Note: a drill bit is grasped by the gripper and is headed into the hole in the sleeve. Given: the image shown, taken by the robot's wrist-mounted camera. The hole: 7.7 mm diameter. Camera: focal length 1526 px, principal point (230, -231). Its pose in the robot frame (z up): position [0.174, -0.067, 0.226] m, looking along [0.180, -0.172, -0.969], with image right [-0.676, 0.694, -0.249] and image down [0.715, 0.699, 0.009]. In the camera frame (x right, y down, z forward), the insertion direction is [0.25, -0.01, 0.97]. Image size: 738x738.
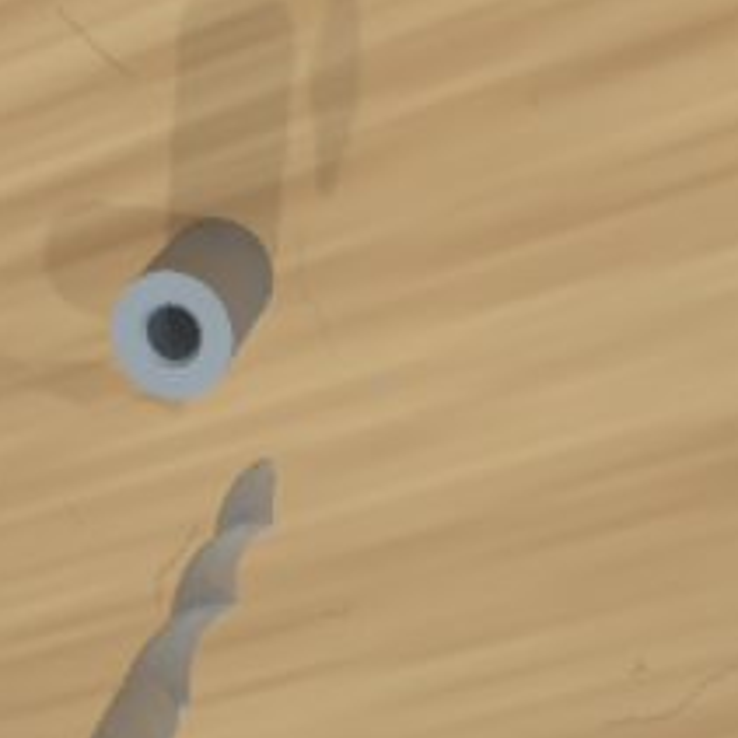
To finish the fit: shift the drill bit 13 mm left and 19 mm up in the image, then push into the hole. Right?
Yes. It's already straight, so go ahead.
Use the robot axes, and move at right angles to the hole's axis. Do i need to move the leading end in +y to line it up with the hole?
no
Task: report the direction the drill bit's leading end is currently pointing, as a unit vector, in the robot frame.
[-0.04, 0.00, -1.00]
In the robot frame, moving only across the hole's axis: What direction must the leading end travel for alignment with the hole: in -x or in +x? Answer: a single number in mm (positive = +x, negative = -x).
-4
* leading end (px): (263, 483)
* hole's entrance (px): (170, 334)
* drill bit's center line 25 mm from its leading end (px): (210, 585)
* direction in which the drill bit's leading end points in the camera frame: [0.27, -0.04, 0.96]
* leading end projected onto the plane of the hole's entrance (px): (264, 482)
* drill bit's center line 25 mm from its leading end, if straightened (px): (215, 580)
